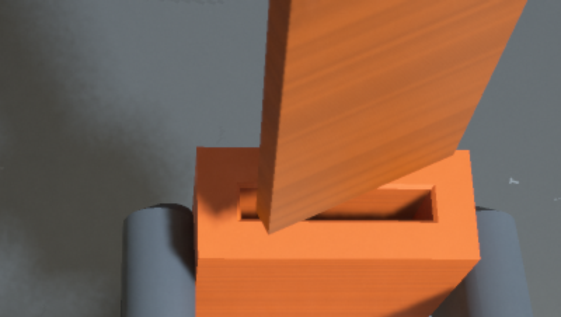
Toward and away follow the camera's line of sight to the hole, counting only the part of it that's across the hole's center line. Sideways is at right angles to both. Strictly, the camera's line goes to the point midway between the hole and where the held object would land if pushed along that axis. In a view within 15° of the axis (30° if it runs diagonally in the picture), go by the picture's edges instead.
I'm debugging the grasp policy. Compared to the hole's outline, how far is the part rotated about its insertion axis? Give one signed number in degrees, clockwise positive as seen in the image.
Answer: -24°
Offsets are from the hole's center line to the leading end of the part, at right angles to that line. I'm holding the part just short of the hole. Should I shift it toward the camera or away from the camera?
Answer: I should shift it away from the camera.
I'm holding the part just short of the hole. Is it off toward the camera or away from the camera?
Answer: It's off toward the camera.
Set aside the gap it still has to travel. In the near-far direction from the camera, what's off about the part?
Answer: It's too near the camera.
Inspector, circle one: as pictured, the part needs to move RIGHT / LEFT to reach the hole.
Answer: Left
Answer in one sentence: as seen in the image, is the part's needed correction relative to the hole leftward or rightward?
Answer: Its needed correction is leftward.
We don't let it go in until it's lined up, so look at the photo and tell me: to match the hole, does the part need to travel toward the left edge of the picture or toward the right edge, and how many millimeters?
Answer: Toward the left edge, 0.7 mm
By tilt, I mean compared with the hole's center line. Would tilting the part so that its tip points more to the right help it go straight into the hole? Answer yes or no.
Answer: no
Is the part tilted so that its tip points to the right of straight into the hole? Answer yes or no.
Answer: yes
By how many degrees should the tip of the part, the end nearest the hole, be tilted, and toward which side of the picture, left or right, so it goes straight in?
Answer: 4° to the left
